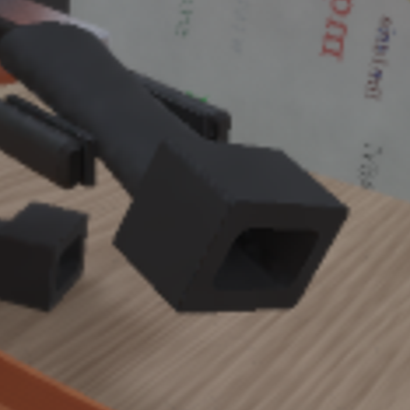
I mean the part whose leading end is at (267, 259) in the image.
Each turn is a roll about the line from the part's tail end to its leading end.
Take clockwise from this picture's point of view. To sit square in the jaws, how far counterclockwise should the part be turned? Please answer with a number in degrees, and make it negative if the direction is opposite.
17
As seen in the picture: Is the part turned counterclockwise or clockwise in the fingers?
Clockwise
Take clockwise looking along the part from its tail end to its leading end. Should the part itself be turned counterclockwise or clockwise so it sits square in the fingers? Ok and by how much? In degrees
Clockwise, 17°
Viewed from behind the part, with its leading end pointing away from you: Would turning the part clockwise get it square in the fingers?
Yes
